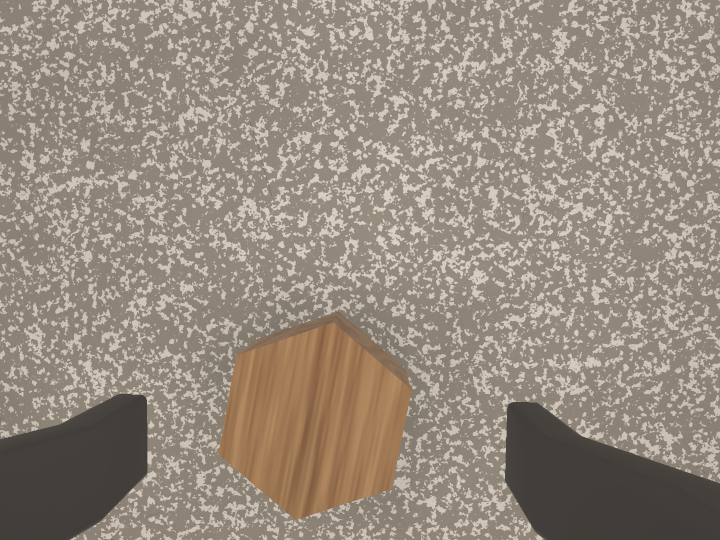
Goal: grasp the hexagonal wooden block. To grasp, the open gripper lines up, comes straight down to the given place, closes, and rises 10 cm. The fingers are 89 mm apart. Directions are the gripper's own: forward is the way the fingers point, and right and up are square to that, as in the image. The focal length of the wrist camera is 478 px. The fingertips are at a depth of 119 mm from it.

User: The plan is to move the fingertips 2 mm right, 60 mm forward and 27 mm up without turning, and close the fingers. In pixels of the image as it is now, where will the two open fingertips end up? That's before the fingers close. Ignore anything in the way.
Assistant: (226, 300) and (466, 304)

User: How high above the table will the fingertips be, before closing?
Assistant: 10 mm

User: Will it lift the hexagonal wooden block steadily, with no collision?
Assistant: No.

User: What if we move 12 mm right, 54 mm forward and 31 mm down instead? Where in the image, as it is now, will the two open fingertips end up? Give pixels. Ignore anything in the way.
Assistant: (248, 460) and (492, 466)

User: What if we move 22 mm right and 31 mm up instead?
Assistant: (233, 316) and (599, 322)
